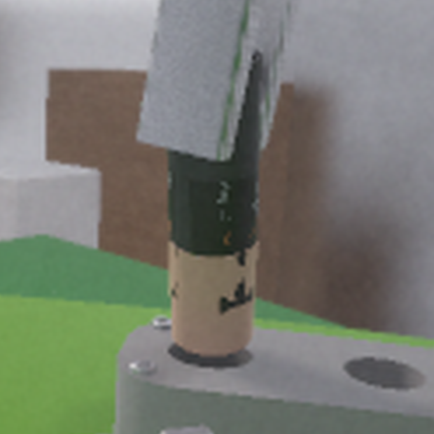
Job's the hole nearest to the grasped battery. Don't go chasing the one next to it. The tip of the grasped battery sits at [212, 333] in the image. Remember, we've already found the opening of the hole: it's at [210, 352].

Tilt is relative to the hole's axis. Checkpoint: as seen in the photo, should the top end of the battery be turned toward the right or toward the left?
right
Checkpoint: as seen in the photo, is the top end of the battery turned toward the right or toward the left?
left
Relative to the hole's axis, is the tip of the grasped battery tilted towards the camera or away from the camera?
away
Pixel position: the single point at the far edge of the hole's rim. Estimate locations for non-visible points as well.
[211, 339]
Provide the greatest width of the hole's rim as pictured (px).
85
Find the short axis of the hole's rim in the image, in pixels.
29
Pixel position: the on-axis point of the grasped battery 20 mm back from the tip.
[213, 231]
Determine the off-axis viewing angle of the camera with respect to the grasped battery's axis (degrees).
56.5
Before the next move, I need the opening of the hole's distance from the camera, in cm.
14.6 cm
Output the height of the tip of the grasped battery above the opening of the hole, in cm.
0.4
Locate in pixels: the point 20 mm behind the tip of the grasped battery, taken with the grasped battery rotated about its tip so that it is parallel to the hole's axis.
[221, 221]
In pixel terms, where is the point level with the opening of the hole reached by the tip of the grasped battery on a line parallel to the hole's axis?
[210, 352]
